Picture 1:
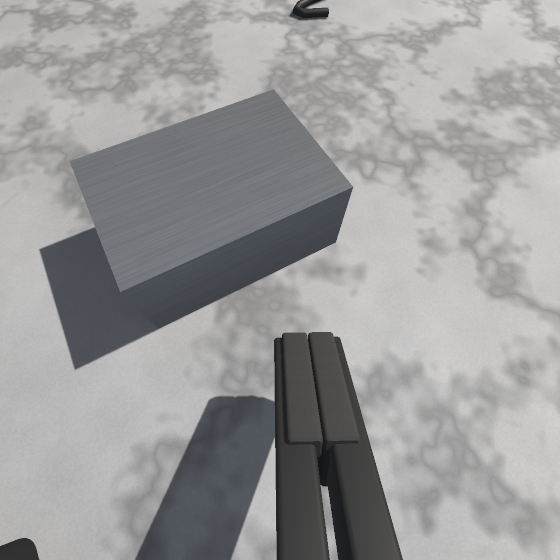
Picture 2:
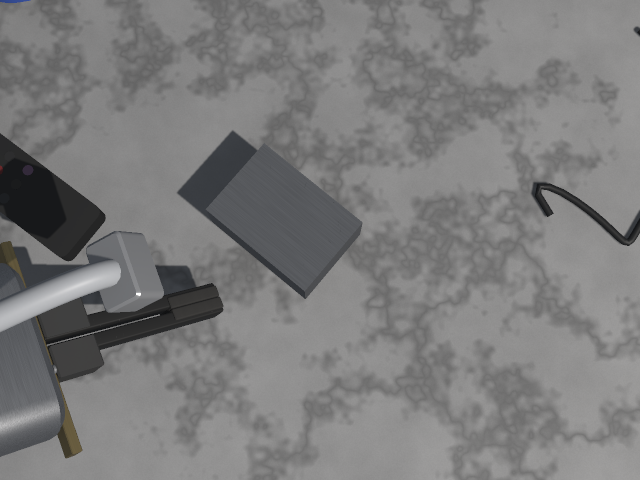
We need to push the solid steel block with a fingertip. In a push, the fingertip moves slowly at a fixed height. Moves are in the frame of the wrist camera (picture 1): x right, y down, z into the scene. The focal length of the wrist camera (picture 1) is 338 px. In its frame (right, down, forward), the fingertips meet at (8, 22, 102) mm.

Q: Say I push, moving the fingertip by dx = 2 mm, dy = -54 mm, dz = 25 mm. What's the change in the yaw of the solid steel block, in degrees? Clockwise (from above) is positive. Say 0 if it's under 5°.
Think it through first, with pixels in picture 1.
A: The push goes from (306, 353) to (306, 196).
In picture 1, it goes mostly up.
The center of mass is at (217, 206). Projected to the push's height, it's at (214, 194).
The push's line passes right of the center of mass.
Pushing up, right of the center of mass, turns it counterclockwise.
Answer: -22
